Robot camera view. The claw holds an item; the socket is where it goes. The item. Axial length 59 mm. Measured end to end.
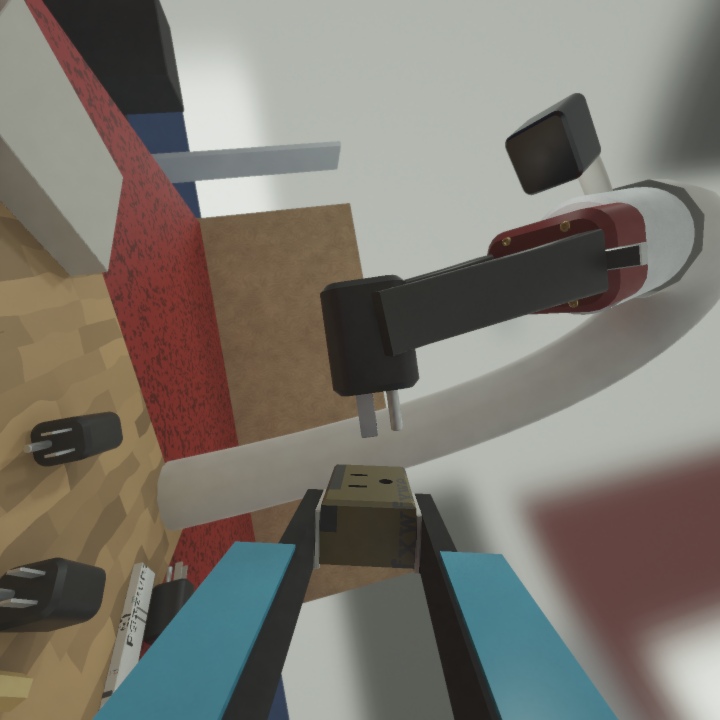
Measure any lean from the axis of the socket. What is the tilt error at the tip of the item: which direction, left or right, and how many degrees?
Right, 10°

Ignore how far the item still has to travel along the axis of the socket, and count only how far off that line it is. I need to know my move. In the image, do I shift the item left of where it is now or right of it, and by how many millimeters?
Left of it, 4.0 mm

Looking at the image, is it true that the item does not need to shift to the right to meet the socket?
Yes

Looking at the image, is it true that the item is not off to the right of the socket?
No
